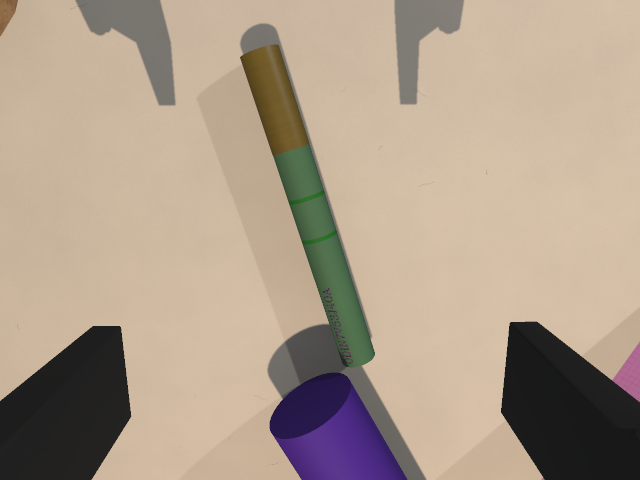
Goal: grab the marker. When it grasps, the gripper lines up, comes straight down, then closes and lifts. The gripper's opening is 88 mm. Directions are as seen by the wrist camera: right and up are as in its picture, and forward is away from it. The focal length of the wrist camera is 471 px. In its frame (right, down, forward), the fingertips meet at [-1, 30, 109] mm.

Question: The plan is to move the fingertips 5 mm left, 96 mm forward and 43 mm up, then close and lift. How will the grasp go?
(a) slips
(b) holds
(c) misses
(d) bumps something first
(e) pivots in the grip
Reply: b

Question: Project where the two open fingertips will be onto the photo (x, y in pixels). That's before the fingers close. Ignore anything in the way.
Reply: [205, 213] and [407, 211]

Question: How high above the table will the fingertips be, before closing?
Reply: 5 mm
